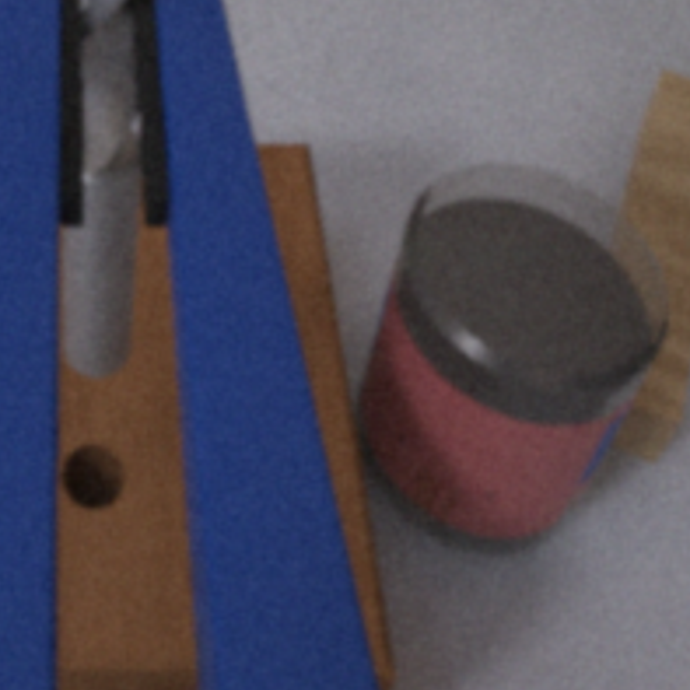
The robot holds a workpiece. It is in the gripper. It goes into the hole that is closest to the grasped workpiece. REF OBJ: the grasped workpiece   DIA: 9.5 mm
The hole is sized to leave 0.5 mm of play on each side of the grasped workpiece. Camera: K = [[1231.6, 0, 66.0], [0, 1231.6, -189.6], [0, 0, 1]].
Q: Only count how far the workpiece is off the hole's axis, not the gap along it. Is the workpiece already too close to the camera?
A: Yes

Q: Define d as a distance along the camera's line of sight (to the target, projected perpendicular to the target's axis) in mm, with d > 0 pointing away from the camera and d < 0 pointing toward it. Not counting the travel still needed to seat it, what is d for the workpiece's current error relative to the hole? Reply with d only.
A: -2

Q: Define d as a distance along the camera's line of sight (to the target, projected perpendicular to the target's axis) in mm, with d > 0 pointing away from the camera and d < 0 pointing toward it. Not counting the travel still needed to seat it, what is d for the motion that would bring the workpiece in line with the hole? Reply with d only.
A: 2
